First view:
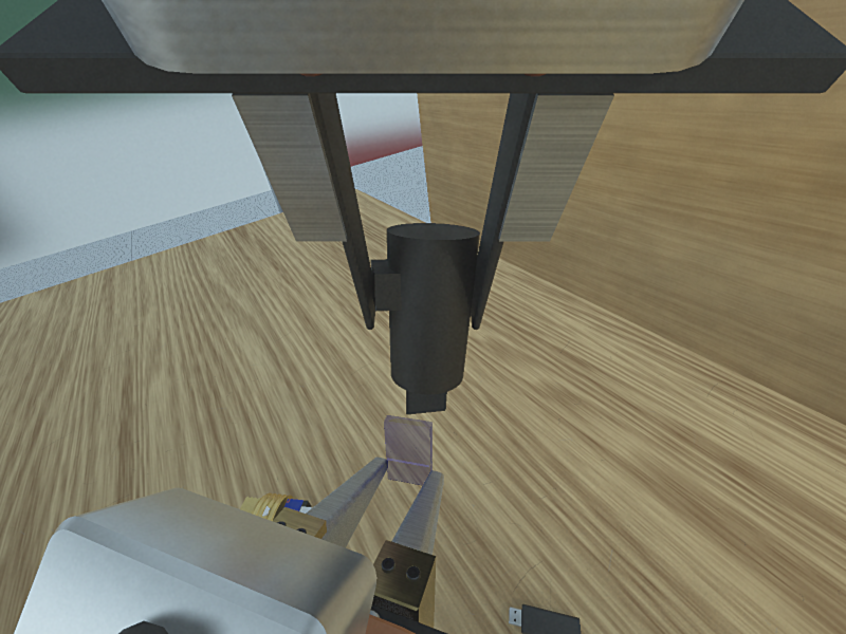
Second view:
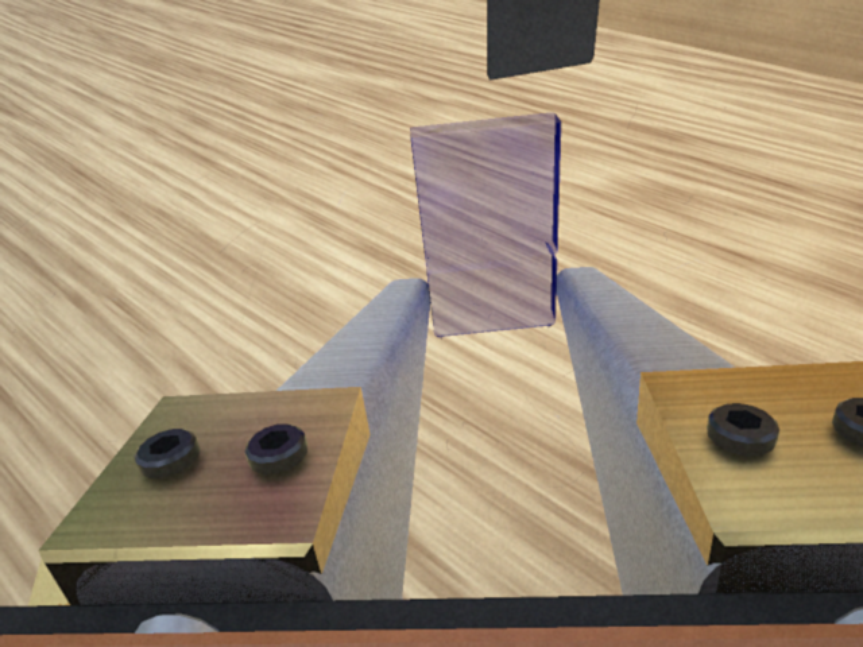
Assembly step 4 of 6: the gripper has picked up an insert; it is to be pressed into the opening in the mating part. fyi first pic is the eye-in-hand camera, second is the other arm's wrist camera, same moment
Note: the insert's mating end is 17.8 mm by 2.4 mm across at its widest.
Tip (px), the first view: (425, 411)
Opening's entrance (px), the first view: (407, 422)
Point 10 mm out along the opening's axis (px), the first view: (407, 403)
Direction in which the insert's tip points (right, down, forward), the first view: [-0.03, 0.91, 0.40]
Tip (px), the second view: (537, 70)
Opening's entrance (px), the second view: (484, 124)
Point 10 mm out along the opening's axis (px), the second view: (480, 48)
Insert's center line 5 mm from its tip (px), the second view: (539, 30)
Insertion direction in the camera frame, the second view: [0.09, 0.81, 0.58]
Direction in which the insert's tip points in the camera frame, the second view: [0.04, 0.81, 0.58]
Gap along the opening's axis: 6.2 mm
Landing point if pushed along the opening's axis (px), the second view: (537, 116)
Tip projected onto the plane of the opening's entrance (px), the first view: (425, 422)
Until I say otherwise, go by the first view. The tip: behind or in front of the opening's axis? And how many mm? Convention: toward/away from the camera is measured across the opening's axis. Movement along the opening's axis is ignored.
In front, 0.8 mm
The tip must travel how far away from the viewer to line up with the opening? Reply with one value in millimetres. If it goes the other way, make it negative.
0.8
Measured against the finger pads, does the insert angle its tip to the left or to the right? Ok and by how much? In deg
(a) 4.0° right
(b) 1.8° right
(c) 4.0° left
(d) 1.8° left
d
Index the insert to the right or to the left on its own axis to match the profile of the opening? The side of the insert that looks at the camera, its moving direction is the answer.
Left
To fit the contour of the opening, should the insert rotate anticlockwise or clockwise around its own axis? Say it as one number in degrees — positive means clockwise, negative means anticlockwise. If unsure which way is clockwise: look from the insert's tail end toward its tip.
25.0
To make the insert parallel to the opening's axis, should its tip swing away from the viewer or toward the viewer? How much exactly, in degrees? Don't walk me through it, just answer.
Toward, 0.6°
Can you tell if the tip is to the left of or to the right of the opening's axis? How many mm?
Right, 7.9 mm
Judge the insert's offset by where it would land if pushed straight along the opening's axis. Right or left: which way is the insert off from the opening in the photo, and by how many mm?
Right, 7.9 mm
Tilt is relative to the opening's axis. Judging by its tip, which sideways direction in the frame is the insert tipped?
Left
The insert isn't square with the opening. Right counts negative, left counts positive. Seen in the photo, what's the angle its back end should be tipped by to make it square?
2.6°
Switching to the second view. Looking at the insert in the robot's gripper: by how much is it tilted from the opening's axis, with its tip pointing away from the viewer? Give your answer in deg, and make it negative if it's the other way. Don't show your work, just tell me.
-0.5
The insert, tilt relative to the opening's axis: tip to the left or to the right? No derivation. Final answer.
Left
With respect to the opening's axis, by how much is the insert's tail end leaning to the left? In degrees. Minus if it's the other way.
-2.6
